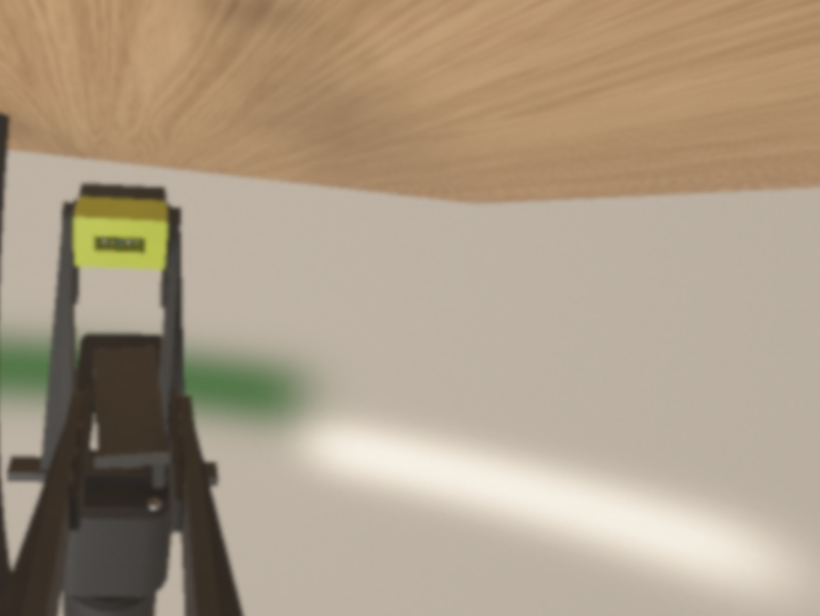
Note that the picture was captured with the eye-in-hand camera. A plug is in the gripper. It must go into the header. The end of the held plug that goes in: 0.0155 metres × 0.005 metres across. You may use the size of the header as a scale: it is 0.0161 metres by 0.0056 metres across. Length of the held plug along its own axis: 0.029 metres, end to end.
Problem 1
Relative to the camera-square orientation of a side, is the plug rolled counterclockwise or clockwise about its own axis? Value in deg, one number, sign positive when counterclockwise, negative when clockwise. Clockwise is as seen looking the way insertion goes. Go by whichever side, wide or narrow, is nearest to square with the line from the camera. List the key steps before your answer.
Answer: Across its tip, its midline runs from (92, 355) to (153, 352)
Square to the camera, that would run from (92, 356) to (153, 350)
So it's rolled about 5° clockwise
Final answer: -5
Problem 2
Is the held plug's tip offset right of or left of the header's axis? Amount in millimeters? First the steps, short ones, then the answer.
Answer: Tip at (123, 353), header at (120, 244)
Gap along the axis ≈ 49.8 mm
Pushed straight in, it lands at (129, 245)
Its miss has a component of 9.3 px right
Scale that way ≈ 3.17 px/mm
Offset = 9.3 / 3.17 = 2.9 mm
Final answer: Right, 2.9 mm
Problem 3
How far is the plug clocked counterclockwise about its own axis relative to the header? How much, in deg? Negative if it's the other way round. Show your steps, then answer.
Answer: Across its tip, its midline runs from (92, 355) to (153, 352)
Matched to the header, that would run from (92, 355) to (153, 352)
So it's rolled about 0°
Final answer: 0
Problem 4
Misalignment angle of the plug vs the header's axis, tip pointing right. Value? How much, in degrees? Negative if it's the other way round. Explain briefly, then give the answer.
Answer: Tip at (123, 353)
20 mm back along its center line: (129, 422)
If it were straight, that would be at (120, 413)
The difference has a component of 10.2 px right
At about 4.34 px/mm, that's 10.2 / 4.34 = 2.4 mm
Its rear end leans asin(2.4 / 20) = 7° that way, so its tip points left
Final answer: -7
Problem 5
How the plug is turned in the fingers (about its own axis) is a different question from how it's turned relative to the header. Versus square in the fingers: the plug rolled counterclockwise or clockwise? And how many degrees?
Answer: Clockwise, 1 degree
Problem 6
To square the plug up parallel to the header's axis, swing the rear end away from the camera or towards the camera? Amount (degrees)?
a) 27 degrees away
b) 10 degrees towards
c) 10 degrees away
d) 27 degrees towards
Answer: b
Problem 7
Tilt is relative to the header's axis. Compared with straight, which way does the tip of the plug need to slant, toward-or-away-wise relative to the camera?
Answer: Away from the camera
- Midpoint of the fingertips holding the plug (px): (131, 402)
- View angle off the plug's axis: 54 degrees
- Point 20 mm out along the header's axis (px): (117, 282)
